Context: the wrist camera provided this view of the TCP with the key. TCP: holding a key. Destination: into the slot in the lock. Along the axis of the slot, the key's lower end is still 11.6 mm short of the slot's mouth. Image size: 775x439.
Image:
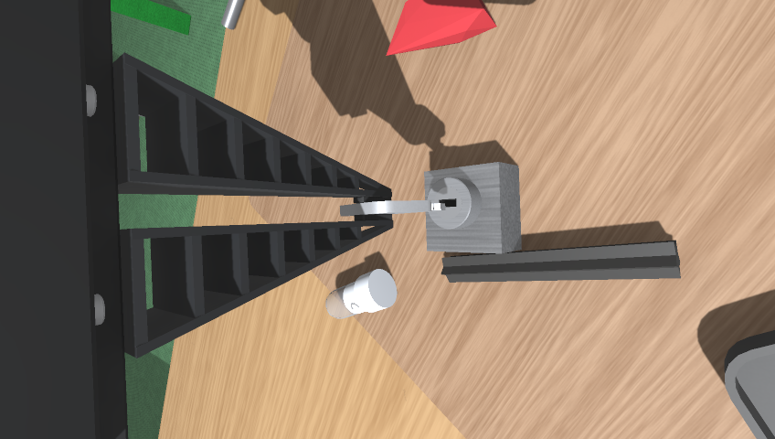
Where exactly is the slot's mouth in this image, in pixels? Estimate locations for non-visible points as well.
(447, 203)
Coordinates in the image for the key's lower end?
(443, 206)
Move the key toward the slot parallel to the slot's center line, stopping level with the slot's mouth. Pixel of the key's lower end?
(457, 206)
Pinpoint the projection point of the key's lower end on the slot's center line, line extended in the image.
(432, 202)
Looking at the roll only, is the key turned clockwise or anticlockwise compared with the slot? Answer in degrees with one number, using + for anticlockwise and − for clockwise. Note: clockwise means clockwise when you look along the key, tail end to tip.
1
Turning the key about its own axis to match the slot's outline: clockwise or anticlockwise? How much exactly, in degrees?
Clockwise, 1°
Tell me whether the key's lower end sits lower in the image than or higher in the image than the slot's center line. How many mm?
Lower, 2 mm
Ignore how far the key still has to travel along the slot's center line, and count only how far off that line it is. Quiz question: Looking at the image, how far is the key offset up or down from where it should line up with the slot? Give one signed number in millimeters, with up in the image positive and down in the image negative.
-2 mm
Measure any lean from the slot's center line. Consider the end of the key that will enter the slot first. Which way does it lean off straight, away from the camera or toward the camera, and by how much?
Toward the camera, 7°
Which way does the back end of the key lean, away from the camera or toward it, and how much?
Away from the camera, 7 degrees.
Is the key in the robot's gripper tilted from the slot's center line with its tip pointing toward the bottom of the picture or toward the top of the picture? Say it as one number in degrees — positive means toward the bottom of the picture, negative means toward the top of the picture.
-1
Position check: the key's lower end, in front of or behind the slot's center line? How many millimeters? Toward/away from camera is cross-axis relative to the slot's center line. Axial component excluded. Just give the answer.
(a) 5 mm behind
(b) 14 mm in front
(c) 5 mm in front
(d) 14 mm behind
c
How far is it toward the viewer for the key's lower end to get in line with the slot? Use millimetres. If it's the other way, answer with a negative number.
-5
